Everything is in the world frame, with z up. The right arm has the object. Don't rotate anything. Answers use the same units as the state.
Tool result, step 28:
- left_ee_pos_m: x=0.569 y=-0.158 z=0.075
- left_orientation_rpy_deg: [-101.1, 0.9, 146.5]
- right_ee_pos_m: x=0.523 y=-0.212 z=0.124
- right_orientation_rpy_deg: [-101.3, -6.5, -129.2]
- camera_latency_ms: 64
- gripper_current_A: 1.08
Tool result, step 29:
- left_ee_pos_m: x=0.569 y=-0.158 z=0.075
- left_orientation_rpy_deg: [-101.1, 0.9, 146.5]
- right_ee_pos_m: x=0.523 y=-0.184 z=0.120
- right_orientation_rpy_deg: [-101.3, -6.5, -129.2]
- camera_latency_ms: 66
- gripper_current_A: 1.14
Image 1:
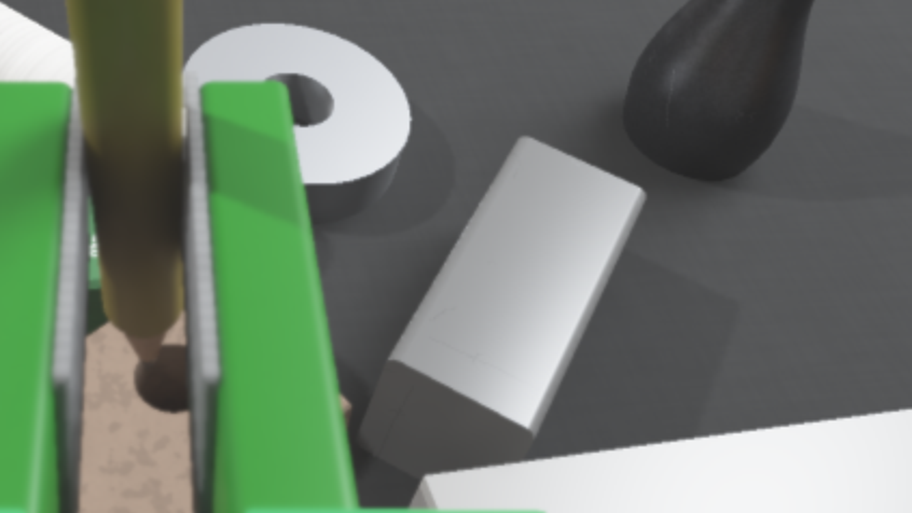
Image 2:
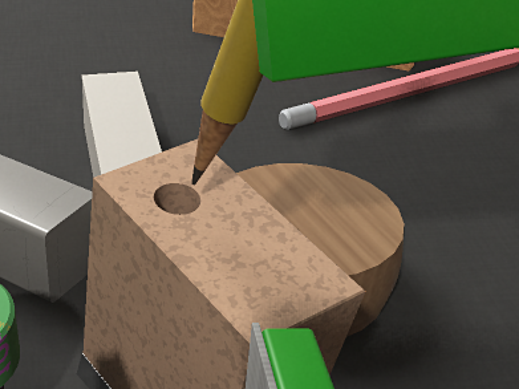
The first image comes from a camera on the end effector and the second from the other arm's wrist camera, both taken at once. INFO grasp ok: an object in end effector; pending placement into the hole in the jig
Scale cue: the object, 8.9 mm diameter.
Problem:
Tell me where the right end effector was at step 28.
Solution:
x=0.523 y=-0.212 z=0.124
